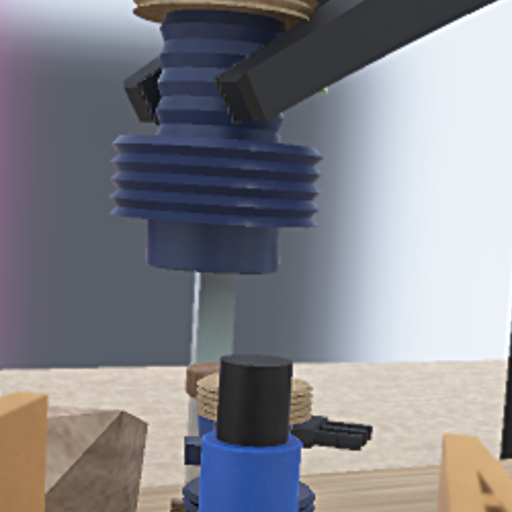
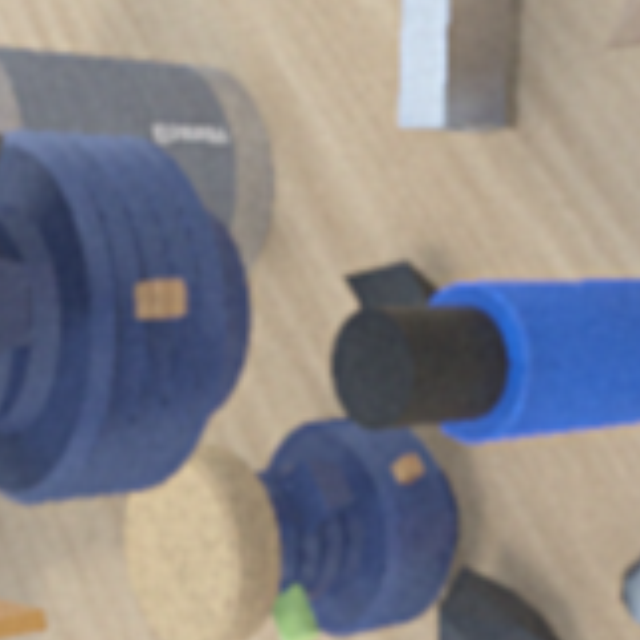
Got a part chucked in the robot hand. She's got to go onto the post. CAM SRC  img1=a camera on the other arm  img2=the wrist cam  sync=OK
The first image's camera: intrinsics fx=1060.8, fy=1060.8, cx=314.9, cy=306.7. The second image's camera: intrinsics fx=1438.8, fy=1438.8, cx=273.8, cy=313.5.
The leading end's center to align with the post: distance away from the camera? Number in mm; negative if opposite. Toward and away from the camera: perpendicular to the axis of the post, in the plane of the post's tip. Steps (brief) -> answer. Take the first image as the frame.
The first image: leading end at [212, 267], post at [256, 360]
The second image: leading end at [187, 312], post at [370, 368]
Let g be the gap along the axis, d the offset away from the first image's camera, and s the offset to the right in the first image
s ≈ -10.8 mm
In the first image it looks 19.0 mm out along the axis: 0.99 g + 0.16 d = 19.0
In the second image it looks 22.9 mm out along the axis: 0.74 g - 0.65 d - 0.13 s = 22.9
Solving: g = 20.7 mm, d = -9.5 mm
Answer: 9.5

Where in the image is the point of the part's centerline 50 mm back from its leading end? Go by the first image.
[225, 26]

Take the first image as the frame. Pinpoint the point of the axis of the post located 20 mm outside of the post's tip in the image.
[262, 271]

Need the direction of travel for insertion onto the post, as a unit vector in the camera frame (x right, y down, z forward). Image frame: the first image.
[-0.06, 0.99, 0.11]

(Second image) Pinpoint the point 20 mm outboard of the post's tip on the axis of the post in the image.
[248, 377]

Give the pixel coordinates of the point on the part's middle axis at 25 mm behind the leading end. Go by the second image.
[11, 318]

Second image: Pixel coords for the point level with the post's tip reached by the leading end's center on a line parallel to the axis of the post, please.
[311, 308]

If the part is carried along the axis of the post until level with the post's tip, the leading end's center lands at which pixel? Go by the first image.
[207, 364]
